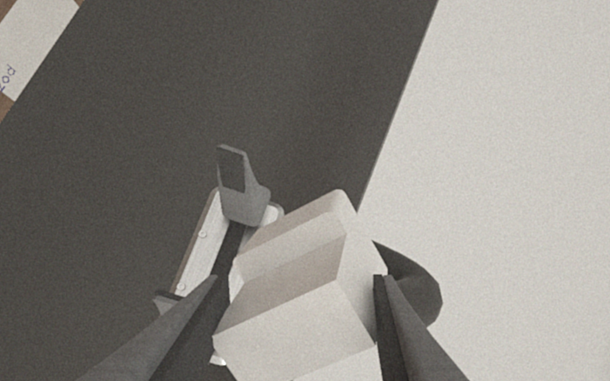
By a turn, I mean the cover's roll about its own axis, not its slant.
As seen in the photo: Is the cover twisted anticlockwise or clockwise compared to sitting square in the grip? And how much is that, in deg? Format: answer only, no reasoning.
anticlockwise, 29°
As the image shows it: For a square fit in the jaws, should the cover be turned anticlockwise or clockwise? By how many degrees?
clockwise, 29°
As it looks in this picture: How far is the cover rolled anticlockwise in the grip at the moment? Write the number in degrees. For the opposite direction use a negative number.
29
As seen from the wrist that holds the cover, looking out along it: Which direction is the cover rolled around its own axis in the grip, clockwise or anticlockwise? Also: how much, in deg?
anticlockwise, 29°
